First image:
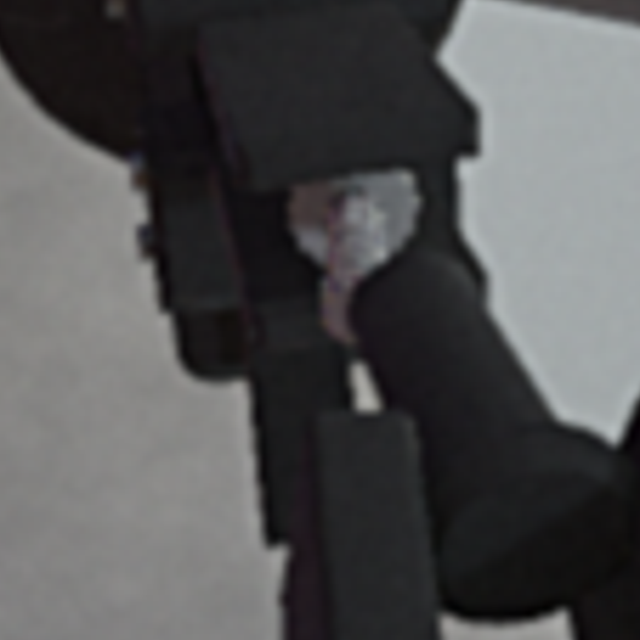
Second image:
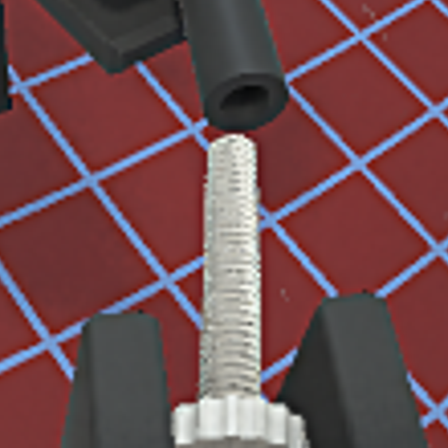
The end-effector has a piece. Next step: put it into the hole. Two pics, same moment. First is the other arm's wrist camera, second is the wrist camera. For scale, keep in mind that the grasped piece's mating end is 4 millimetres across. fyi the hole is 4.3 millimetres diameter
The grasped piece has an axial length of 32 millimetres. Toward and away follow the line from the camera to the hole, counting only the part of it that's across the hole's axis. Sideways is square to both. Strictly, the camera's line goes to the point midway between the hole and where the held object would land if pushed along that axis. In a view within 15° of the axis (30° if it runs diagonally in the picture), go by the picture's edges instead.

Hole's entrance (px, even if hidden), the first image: [410, 307]
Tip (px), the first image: [357, 312]
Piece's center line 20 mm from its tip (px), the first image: [354, 234]
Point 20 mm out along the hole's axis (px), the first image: [347, 183]
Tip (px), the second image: [231, 152]
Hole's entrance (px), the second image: [246, 103]
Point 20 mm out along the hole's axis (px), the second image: [296, 304]
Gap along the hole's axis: 3 mm
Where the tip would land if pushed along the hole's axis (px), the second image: [225, 124]
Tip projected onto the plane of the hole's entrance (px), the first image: [367, 335]
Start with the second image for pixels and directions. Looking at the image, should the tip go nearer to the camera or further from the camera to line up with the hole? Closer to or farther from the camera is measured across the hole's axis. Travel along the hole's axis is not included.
Nearer
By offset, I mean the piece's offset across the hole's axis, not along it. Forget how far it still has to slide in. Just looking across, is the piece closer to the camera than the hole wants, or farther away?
farther away
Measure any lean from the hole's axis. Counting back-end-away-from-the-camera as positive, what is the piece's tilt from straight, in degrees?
-12 degrees
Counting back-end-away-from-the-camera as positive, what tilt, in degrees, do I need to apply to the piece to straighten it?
12 degrees
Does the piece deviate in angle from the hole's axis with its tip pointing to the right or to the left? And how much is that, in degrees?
Right, 7°
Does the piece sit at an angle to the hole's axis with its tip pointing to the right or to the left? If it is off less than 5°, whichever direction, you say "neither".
Right
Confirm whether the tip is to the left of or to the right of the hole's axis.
Left
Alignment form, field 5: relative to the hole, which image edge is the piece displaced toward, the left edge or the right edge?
Left edge
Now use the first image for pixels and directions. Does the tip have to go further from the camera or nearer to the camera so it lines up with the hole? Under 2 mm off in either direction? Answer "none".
none
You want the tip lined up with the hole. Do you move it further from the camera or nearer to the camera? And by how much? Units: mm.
Nearer, 1 mm
